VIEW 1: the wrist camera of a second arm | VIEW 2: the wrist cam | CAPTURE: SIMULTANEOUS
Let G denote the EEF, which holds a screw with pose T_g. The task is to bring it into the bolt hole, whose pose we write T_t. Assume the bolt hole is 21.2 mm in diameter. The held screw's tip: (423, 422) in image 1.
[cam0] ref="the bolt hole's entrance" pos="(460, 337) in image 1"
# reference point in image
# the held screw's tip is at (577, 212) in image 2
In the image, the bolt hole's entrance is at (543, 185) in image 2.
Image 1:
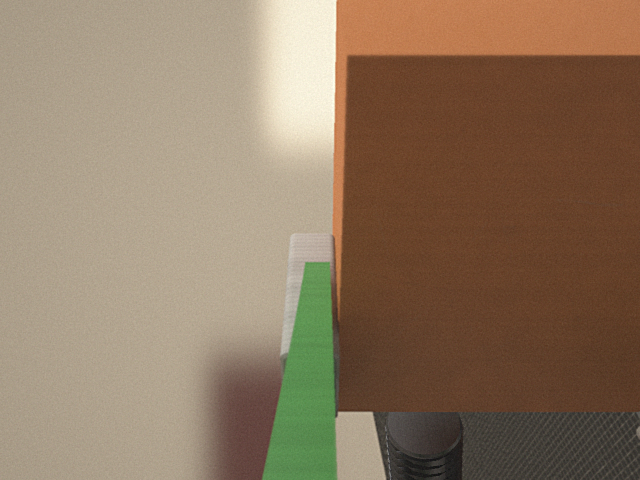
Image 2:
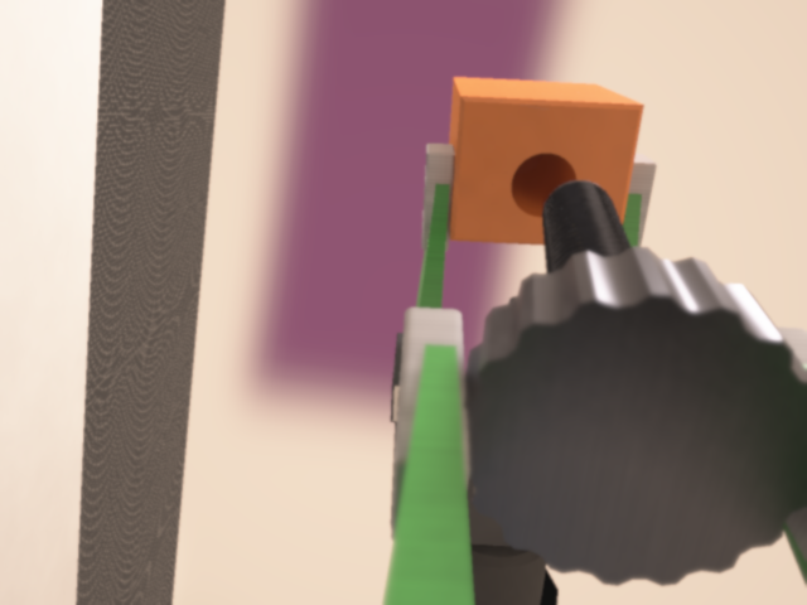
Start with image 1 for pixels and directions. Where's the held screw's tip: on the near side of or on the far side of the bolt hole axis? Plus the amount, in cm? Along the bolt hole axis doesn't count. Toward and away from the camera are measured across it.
Near side, 0.17 cm
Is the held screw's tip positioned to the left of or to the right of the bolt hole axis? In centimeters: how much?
Left, 0.44 cm
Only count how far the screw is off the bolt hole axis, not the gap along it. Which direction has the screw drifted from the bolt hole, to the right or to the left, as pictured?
It has drifted to the left.
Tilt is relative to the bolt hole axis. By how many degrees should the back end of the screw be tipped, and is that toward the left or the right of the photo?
8°, toward the left.
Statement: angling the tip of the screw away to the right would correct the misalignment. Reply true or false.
true
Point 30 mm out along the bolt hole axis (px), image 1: (442, 420)
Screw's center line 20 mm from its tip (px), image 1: (425, 469)
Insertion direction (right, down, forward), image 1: [0.00, -0.82, -0.58]
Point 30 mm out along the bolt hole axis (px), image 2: (560, 210)
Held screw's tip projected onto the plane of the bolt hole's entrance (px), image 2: (558, 187)
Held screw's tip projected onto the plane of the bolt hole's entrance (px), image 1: (439, 337)
